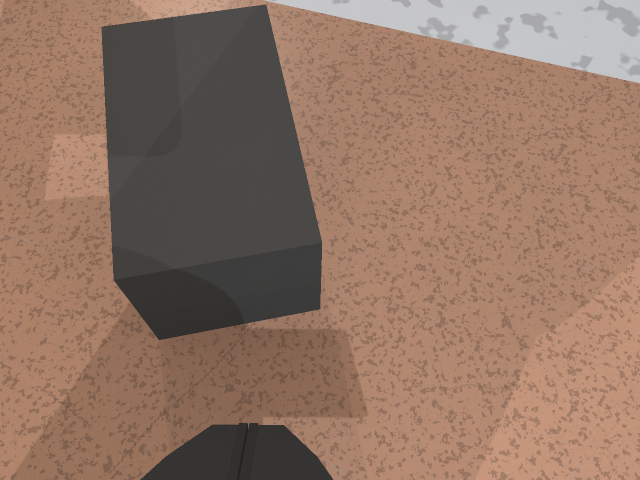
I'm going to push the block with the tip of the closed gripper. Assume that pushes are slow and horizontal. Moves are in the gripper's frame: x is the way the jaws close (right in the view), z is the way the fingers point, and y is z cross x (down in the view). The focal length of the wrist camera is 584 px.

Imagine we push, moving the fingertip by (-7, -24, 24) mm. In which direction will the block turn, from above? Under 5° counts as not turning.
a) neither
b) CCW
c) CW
a
